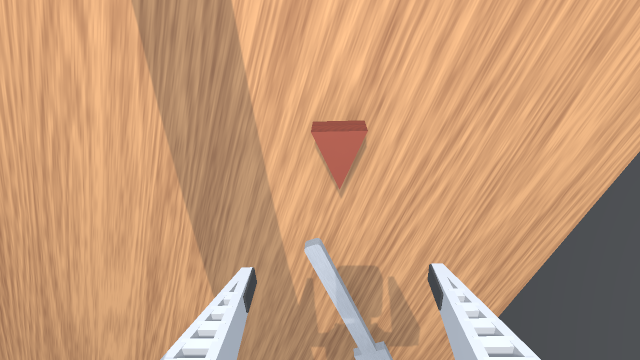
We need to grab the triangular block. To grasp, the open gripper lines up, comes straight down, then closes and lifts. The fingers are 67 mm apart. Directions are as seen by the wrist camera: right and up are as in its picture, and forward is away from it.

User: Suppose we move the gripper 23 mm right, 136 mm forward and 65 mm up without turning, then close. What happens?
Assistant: It's held firmly, and lifts cleanly.
